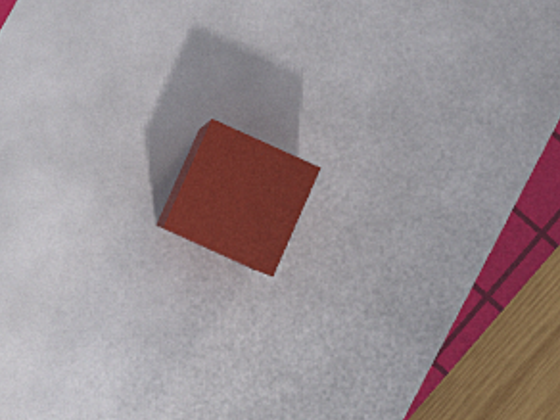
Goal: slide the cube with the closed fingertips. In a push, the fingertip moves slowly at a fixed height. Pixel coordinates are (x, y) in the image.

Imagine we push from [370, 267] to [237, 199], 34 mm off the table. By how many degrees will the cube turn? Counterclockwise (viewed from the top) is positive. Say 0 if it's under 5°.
0
